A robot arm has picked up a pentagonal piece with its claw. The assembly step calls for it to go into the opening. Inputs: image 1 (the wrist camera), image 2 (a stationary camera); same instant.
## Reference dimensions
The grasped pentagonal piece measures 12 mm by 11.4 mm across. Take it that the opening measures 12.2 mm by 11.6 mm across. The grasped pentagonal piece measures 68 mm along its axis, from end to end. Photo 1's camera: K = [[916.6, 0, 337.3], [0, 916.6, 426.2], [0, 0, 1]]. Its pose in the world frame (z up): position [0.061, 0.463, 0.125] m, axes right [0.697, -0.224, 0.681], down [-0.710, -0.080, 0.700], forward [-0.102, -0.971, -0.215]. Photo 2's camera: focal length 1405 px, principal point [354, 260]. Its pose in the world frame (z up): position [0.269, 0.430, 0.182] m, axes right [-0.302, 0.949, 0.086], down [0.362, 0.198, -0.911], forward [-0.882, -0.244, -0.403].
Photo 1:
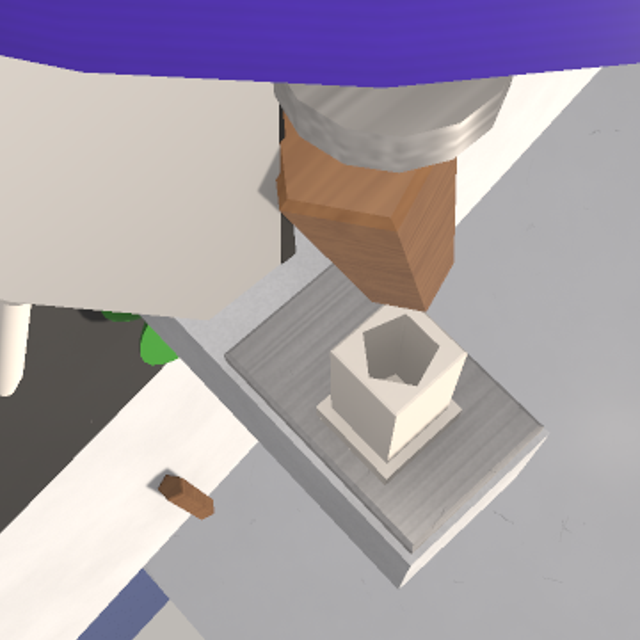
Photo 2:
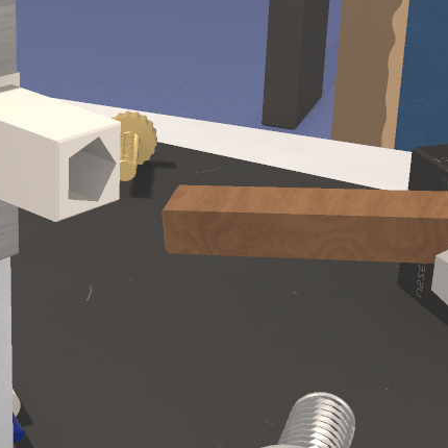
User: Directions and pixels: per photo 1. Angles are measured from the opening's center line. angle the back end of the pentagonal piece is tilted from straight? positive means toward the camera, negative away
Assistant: +20.8°
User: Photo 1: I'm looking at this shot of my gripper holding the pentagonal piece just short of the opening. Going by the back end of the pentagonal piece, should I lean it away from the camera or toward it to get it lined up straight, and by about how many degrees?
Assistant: Away from the camera, 20.8°
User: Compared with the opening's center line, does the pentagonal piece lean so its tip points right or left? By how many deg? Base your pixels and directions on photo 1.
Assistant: 3.6 deg right
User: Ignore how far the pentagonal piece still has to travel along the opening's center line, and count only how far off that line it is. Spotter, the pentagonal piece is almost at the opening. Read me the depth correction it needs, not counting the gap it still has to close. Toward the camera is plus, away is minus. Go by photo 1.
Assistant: +3 mm
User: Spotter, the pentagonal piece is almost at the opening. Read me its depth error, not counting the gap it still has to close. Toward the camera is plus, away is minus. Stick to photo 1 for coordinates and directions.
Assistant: -3 mm
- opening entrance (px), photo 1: [399, 350]
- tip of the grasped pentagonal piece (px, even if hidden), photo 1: [406, 270]
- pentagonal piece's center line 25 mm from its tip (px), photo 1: [395, 242]
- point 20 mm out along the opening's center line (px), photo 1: [408, 295]
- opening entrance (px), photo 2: [90, 171]
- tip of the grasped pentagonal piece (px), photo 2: [174, 222]
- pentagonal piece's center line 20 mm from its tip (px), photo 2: [287, 226]
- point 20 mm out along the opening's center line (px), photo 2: [175, 203]
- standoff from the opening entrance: 21 mm
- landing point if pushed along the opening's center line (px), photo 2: [82, 187]
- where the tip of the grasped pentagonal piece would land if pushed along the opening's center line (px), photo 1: [396, 332]
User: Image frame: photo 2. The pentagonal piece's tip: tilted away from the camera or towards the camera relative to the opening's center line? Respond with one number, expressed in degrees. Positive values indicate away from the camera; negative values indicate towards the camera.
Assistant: -12.2
